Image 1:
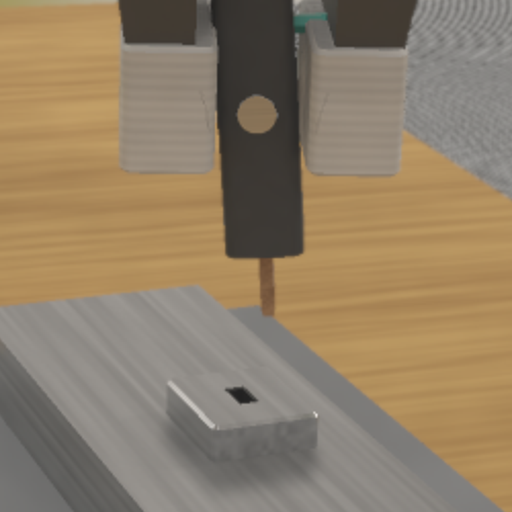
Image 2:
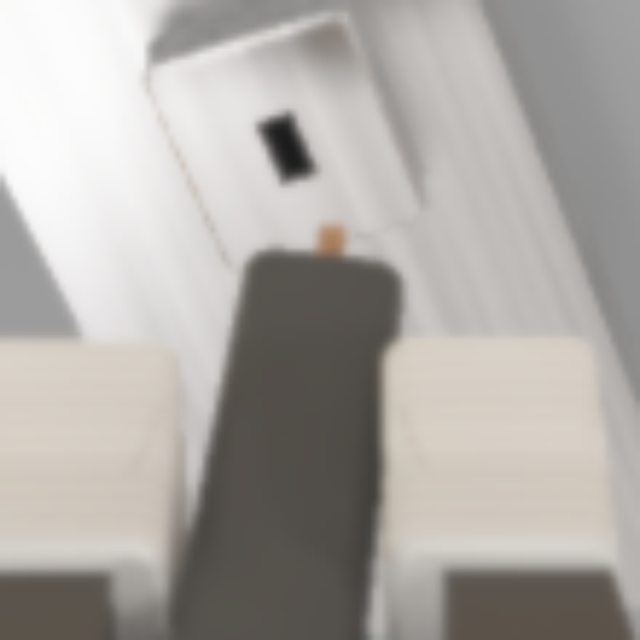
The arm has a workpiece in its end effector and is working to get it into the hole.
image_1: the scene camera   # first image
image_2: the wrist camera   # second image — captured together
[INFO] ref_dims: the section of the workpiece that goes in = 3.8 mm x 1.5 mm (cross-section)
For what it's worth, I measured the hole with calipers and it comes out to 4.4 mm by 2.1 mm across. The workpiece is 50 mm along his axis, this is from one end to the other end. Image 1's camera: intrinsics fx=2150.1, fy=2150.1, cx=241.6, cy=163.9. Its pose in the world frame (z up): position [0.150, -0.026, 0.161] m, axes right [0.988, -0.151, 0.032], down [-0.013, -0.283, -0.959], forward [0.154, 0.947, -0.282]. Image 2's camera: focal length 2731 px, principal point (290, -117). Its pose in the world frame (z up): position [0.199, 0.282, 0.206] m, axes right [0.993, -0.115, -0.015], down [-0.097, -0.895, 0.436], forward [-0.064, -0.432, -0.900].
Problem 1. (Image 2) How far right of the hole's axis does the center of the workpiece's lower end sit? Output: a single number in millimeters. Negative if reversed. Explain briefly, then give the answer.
Tip at (332, 246), hole at (286, 148)
Gap along the axis ≈ 10.2 mm
Pushed straight in, it lands at (332, 150)
Its miss has a component of 45.8 px right
Scale that way ≈ 16.84 px/mm
Offset = 45.8 / 16.84 = 2.7 mm
So: 2.7
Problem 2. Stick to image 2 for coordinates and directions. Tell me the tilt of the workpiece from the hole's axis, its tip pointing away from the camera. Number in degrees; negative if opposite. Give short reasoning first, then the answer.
If it were straight, the workpiece would be seen about 33° from end-on
It's seen about 34° from end-on
Its tail end leans 34 - 33 = 1° farther from the camera, so its tip points closer to the camera
So: -1
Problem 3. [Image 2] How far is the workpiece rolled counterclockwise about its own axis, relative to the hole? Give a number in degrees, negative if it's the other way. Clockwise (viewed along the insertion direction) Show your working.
Across its tip, its midline runs from (321, 244) to (342, 247)
Matched to the hole, that would run from (322, 248) to (342, 243)
So it's rolled about 24° clockwise
So: -24
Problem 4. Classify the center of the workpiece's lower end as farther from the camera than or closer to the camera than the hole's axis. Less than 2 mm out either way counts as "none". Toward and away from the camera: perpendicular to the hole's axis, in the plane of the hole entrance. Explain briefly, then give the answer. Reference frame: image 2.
Image 2: tip at (332, 246), hole at (286, 148)
Image 1: tip at (268, 311), hole at (241, 395)
Let g be the gap along the axis, d the offset away from image 2's camera, and s the offset to the right in image 2
s ≈ 2.7 mm
In image 2 it looks 5.4 mm out along the axis: 0.52 g + 0.85 d - 0.01 s = 5.4
In image 1 it looks 9.4 mm out along the axis: 0.92 g - 0.38 d + 0.01 s = 9.4
Solving: g = 10.2 mm, d = 0.1 mm
So: none
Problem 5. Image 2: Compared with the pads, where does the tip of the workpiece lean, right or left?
Right
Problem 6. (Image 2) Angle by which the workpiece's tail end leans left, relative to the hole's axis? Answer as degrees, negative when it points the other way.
5
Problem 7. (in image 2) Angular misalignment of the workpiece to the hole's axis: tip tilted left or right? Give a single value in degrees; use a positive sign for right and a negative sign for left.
5
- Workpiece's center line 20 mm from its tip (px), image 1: (260, 140)
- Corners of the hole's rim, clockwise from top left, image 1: (226, 389), (242, 387), (257, 401), (240, 403)
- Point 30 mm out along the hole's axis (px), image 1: (250, 141)
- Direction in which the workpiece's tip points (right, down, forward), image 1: [0.05, 0.96, 0.29]
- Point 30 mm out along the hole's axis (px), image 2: (276, 465)
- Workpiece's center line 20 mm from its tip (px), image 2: (297, 470)
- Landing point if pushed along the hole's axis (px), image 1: (265, 395)
